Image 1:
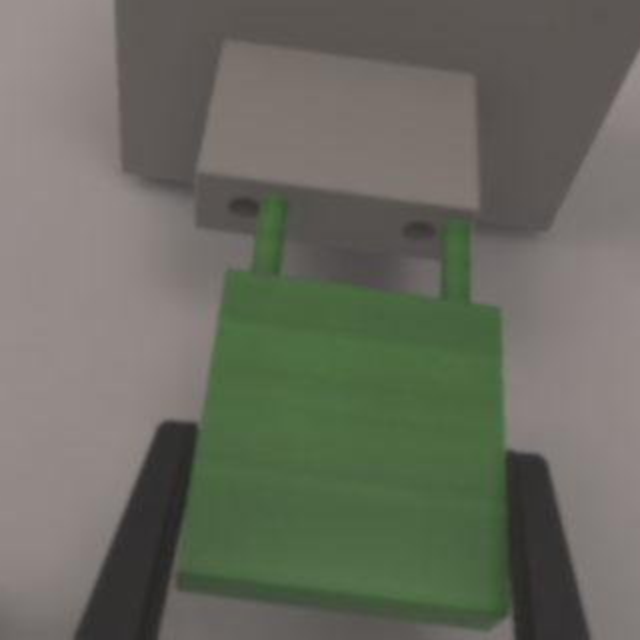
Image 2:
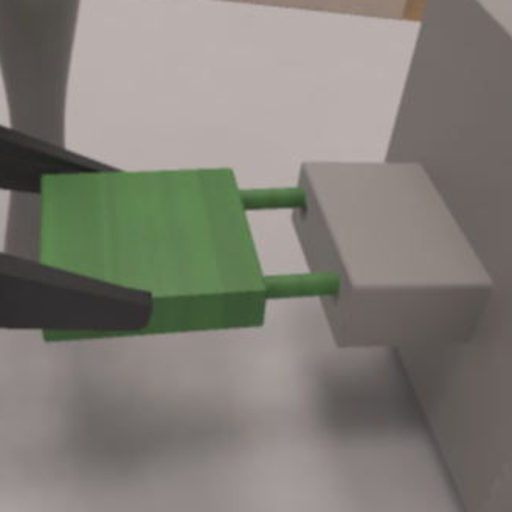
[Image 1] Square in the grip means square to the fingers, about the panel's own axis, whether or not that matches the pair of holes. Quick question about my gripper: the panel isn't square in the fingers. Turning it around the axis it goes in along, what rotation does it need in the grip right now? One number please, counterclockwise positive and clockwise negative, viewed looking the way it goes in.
7°
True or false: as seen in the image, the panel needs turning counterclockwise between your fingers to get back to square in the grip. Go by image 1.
True
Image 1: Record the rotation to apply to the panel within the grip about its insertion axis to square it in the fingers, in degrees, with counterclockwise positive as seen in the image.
+7°
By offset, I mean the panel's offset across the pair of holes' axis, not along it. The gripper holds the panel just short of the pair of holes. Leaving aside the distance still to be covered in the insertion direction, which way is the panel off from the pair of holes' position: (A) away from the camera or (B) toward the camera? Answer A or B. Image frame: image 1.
B
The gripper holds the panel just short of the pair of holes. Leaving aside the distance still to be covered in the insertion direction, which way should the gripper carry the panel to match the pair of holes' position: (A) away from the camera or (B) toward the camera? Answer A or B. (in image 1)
A
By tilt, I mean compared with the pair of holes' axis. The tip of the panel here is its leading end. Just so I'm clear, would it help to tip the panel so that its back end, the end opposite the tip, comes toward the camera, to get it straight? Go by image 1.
Yes
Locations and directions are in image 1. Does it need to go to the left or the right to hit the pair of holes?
left
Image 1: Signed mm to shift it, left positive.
4.8 mm
